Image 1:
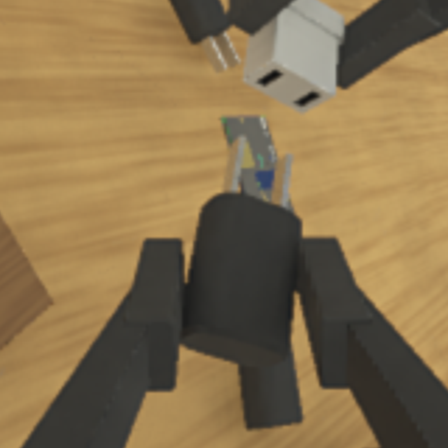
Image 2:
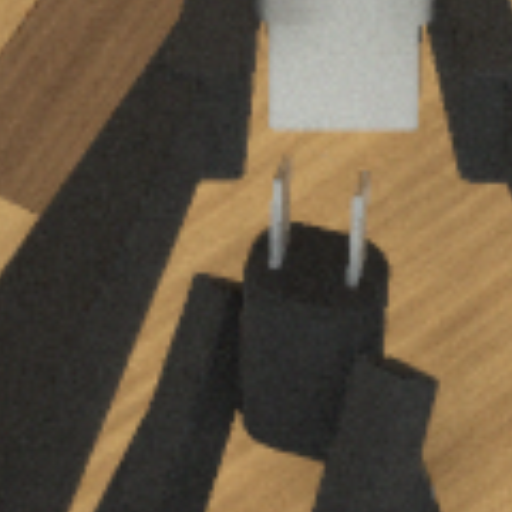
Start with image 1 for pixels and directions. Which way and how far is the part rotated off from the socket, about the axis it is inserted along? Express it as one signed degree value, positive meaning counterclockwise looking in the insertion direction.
+14°
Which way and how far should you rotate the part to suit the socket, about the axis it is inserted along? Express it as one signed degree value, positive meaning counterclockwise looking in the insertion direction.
-14°
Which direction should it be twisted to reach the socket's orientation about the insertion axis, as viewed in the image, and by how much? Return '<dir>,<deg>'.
clockwise,14
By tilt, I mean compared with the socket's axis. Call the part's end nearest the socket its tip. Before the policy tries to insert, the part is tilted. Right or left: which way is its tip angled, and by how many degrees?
Right, 2 degrees
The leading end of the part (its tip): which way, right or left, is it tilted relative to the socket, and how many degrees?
Right, 2°
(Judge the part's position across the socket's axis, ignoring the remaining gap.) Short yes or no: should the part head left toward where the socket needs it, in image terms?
No
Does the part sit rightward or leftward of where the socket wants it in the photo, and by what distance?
Leftward, 5.2 mm
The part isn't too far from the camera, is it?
Yes, it is.
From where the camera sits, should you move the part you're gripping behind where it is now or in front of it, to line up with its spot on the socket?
In front
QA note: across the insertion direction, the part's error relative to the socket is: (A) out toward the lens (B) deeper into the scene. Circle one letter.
B
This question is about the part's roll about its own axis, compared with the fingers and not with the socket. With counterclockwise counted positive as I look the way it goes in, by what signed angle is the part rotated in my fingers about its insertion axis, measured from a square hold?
-23°
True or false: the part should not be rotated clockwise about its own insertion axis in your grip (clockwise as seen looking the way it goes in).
True
